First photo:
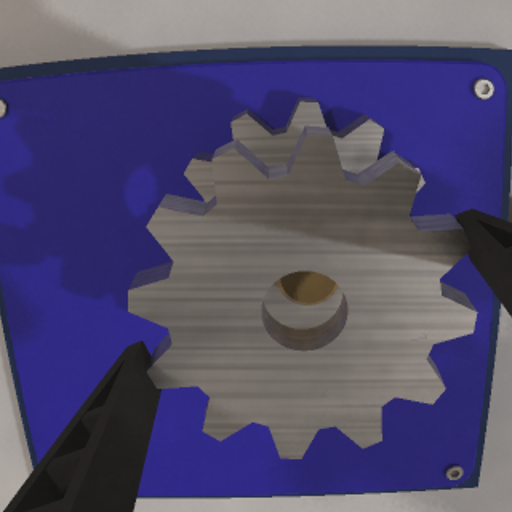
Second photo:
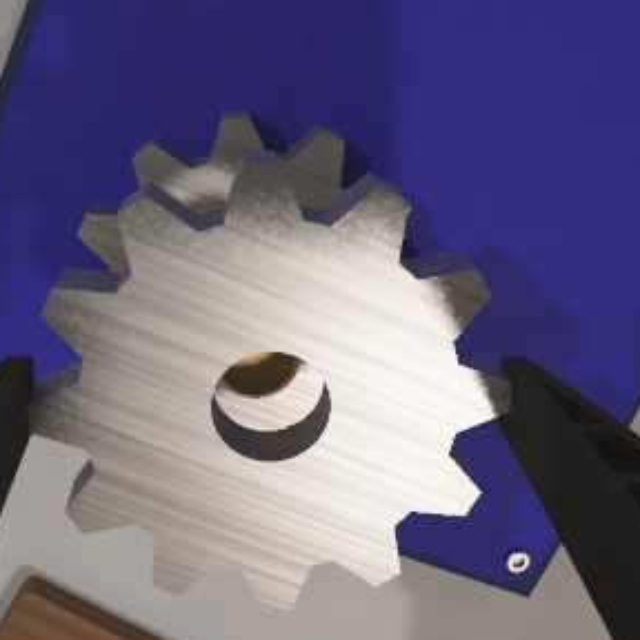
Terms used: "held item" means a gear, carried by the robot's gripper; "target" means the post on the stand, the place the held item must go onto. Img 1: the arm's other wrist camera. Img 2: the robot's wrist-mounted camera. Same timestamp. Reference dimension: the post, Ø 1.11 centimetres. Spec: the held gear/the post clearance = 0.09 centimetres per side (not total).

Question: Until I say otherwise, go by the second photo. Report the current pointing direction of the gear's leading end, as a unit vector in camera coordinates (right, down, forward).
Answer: [0.00, -0.40, 0.92]

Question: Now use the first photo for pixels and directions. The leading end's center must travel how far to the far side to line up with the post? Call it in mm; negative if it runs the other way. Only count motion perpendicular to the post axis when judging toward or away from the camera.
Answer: 0

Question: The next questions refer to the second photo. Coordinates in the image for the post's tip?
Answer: (255, 358)

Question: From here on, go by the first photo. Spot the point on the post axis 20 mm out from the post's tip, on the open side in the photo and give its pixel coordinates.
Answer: (315, 325)

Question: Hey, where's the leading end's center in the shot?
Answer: (302, 291)

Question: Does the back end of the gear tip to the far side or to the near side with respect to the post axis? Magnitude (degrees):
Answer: 0°

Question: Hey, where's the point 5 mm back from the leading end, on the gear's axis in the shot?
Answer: (303, 303)

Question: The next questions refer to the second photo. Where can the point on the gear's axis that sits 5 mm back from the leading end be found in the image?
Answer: (269, 396)

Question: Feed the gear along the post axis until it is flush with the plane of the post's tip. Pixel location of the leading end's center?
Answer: (265, 360)

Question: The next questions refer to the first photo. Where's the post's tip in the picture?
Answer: (308, 276)

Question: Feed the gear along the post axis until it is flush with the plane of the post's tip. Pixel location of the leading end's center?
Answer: (301, 278)

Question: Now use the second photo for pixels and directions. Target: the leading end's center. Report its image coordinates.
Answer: (267, 380)

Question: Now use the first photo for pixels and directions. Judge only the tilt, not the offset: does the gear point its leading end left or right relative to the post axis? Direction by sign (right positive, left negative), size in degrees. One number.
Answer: 0

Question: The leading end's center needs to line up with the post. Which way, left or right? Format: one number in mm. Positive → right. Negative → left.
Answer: 1

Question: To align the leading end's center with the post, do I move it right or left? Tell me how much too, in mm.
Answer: Right, 1 mm

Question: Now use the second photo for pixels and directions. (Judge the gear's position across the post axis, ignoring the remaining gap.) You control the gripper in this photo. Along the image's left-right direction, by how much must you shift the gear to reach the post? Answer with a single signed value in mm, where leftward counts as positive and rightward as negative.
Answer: +1 mm
